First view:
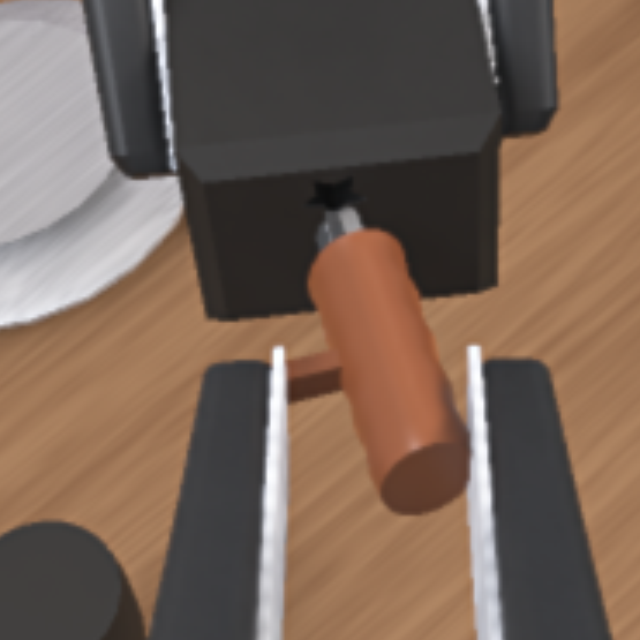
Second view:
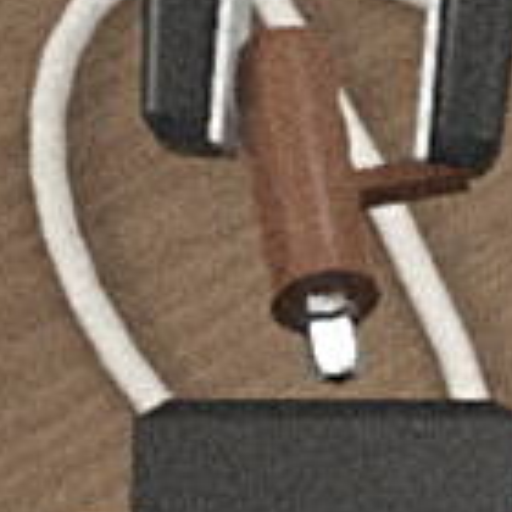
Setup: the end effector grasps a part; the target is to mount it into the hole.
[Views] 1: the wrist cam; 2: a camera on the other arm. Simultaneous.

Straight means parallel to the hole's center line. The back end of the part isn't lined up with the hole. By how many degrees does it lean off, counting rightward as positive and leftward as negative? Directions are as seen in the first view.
+10°
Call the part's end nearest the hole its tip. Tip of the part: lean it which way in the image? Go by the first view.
Right
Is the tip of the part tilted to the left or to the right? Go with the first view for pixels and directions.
The tip is tilted to the left.
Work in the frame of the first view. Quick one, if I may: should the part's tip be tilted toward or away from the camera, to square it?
Away
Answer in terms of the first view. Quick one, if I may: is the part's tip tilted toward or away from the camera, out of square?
Toward
